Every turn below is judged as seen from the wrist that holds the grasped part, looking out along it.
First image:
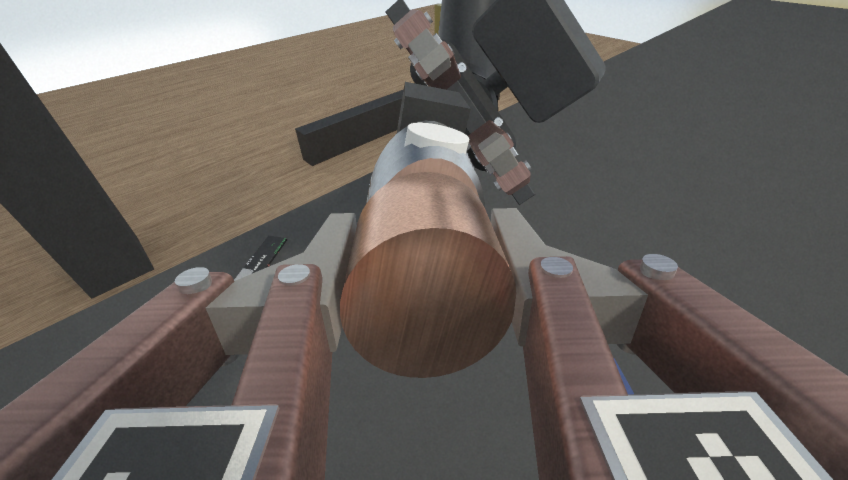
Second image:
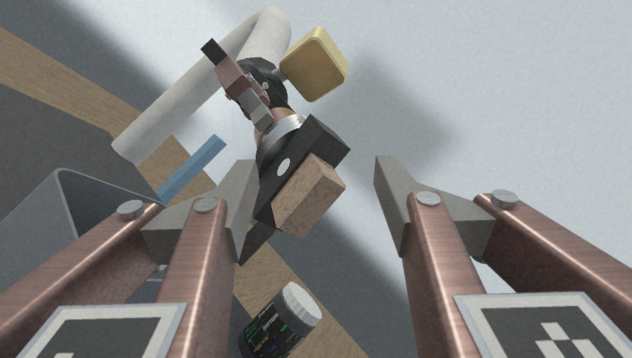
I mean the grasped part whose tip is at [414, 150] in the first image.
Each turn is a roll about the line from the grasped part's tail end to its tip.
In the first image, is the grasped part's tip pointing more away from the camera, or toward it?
Away
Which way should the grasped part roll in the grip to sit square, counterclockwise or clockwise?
Counterclockwise
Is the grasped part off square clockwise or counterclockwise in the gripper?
Clockwise
